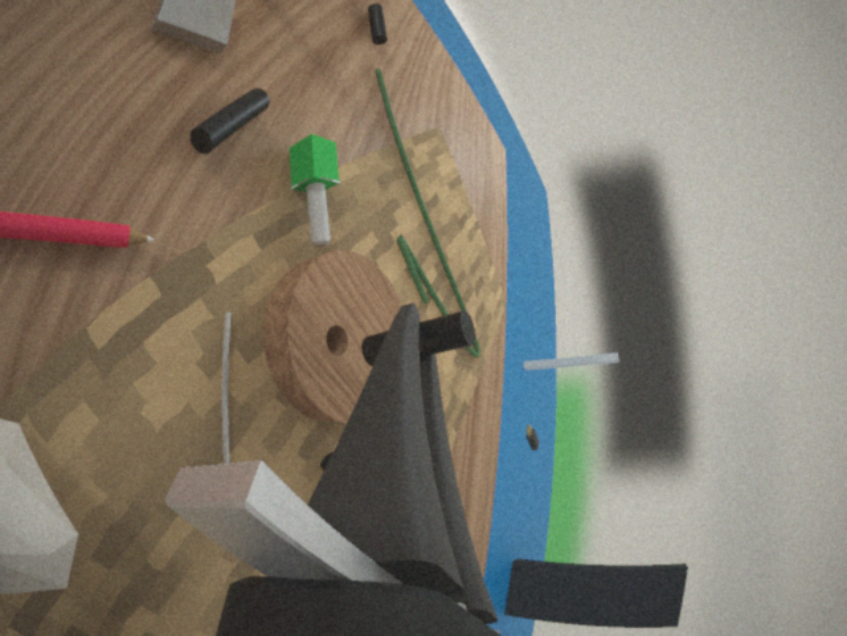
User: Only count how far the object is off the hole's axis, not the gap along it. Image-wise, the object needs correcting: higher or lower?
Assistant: Higher
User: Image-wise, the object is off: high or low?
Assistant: Low
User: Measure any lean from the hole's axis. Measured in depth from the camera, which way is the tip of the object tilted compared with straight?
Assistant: Toward the camera
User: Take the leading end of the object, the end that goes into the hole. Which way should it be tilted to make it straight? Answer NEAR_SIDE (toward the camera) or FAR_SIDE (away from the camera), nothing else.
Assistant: FAR_SIDE
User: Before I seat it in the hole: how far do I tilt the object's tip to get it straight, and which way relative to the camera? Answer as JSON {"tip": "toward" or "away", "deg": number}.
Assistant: {"tip": "away", "deg": 4}
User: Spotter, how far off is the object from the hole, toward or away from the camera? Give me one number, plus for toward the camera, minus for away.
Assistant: +1 mm
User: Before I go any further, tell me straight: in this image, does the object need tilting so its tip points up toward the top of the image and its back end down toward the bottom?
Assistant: Yes
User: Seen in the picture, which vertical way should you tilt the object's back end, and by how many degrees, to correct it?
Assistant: Down, 7°
